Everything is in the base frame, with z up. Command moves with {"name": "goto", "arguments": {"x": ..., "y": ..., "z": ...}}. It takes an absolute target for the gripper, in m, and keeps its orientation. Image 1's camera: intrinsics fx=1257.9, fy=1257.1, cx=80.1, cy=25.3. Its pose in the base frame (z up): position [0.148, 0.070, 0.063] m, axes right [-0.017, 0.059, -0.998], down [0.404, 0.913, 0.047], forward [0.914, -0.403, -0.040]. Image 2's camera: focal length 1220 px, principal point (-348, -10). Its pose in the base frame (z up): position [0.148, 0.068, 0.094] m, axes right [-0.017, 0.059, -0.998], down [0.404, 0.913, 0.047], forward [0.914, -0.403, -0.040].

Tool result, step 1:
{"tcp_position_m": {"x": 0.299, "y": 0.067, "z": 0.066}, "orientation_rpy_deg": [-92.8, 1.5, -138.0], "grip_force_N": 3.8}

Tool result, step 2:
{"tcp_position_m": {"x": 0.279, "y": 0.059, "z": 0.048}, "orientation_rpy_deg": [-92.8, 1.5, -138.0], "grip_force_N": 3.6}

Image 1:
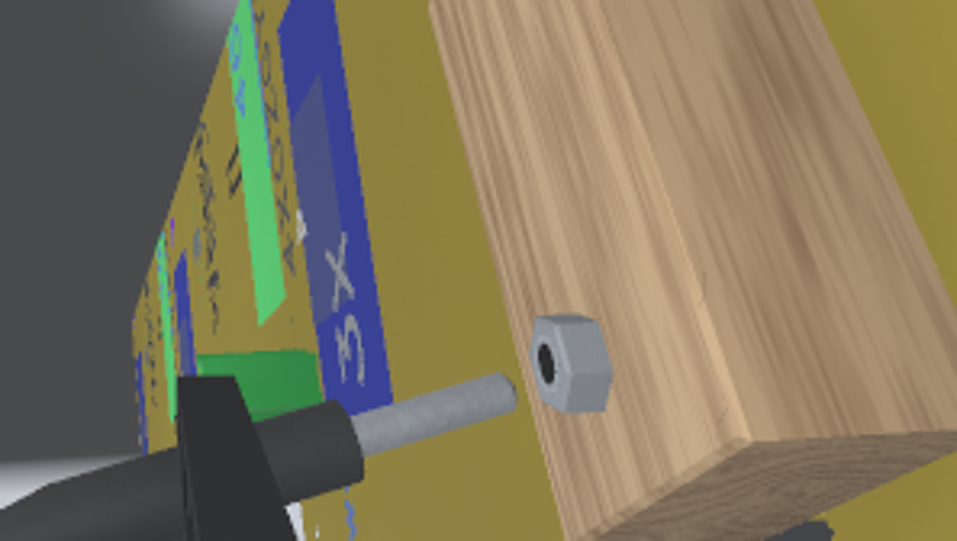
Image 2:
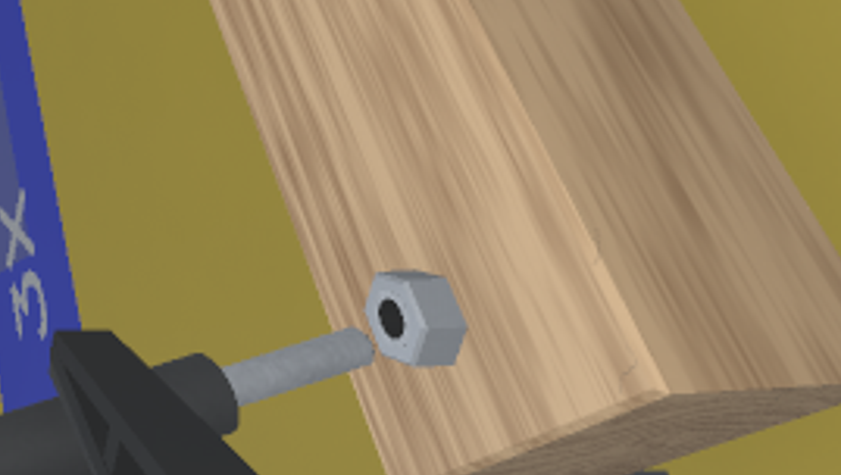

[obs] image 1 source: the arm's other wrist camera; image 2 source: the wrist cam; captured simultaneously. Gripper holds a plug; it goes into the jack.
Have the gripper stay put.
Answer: {"name": "goto", "arguments": {"x": 0.279, "y": 0.059, "z": 0.048}}
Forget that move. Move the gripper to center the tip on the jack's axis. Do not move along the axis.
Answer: {"name": "goto", "arguments": {"x": 0.282, "y": 0.056, "z": 0.048}}
